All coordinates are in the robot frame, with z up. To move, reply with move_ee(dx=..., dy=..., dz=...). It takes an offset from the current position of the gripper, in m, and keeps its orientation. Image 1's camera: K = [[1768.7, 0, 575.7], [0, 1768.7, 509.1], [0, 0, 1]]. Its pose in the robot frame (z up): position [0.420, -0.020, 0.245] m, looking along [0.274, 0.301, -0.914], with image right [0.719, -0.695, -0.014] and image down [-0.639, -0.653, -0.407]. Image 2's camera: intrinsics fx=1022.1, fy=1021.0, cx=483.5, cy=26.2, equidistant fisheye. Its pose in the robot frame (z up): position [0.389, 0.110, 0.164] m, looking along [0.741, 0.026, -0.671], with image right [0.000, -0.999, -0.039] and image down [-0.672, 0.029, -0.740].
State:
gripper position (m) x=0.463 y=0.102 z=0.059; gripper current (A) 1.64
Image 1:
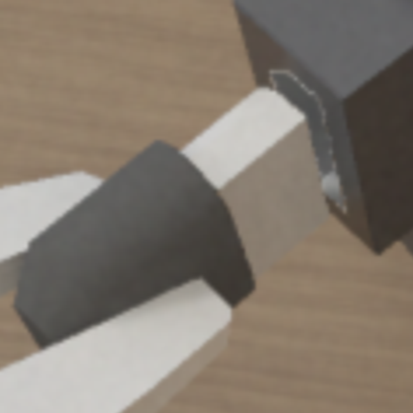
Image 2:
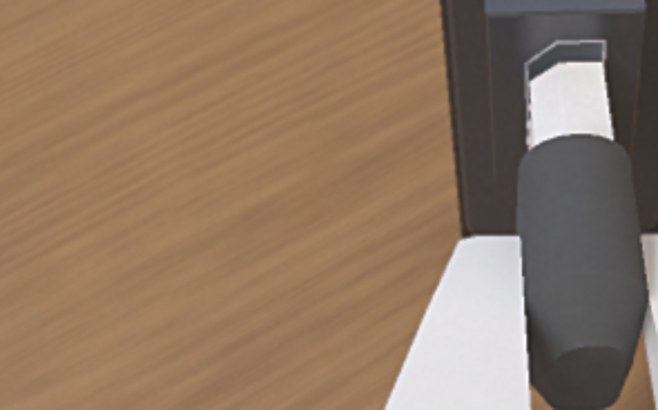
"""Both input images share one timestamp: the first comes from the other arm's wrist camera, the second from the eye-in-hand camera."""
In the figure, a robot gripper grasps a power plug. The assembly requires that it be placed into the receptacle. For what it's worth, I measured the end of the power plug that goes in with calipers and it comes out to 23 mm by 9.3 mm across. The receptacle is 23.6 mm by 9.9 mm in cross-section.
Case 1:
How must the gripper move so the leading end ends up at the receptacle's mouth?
move_ee(dx=0.002, dy=0.000, dz=0.001)
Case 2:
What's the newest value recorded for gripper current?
1.64 A
